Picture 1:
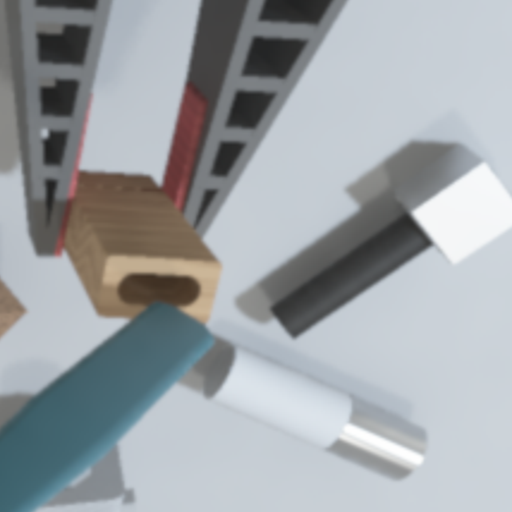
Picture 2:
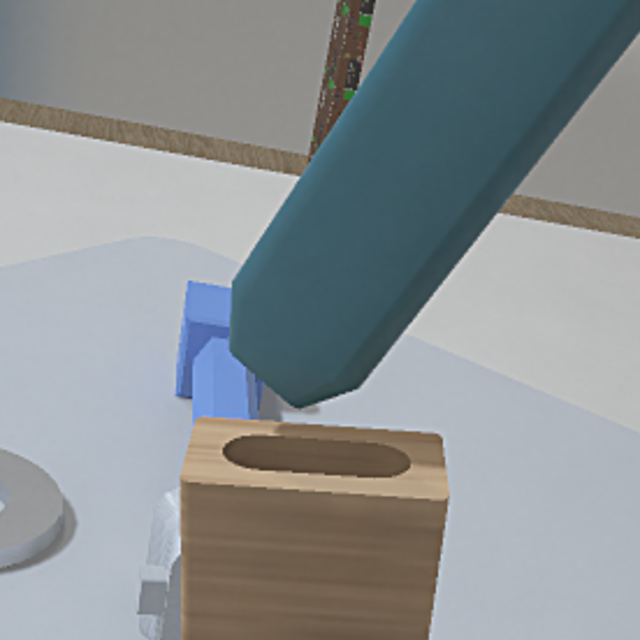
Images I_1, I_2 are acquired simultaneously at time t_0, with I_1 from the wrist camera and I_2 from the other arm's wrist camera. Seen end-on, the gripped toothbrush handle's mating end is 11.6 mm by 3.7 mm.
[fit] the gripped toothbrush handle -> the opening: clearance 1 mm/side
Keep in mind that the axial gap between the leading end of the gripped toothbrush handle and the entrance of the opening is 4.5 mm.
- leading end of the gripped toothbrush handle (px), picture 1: (186,320)
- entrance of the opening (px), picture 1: (158,290)
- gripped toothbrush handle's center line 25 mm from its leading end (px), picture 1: (142,360)
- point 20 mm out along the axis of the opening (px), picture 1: (192,341)
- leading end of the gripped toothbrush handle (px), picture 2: (266,376)
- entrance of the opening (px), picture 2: (316,456)
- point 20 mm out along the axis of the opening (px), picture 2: (337,163)
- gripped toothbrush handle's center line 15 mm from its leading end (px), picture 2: (390,204)
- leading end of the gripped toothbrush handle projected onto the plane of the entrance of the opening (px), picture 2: (264,433)
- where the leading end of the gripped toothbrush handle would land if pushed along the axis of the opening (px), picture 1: (179,309)

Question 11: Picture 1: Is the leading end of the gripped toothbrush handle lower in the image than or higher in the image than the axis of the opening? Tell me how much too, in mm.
lower, 3 mm

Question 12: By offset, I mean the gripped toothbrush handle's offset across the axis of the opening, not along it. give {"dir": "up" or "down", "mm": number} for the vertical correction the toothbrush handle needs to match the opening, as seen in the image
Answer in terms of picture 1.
{"dir": "up", "mm": 3}

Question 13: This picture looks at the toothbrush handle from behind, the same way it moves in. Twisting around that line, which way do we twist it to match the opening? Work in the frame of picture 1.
Counterclockwise.

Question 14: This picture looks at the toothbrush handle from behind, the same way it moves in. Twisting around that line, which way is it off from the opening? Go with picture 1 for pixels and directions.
Clockwise.

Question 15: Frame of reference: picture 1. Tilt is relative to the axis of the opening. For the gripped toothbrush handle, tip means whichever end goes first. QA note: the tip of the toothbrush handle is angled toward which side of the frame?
Right

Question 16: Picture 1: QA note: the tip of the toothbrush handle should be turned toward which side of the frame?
Left

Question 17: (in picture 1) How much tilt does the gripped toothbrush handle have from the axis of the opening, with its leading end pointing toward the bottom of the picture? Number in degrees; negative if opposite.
7

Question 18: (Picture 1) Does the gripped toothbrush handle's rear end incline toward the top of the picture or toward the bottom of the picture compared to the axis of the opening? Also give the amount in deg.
up, 7 degrees

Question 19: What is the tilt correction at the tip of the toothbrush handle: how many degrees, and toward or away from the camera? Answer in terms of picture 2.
7° toward the camera

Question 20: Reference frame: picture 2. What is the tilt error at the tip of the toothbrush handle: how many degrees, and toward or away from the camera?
7° away from the camera

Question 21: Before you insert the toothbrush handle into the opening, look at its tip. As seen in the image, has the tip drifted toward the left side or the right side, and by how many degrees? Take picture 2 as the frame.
The left side, 30 degrees

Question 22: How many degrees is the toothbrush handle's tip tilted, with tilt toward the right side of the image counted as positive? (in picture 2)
-30°

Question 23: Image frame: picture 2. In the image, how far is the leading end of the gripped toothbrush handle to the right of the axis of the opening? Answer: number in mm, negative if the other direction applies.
-4

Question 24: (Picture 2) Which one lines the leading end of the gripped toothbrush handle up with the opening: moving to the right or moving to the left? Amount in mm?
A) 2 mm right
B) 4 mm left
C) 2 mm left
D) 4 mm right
D
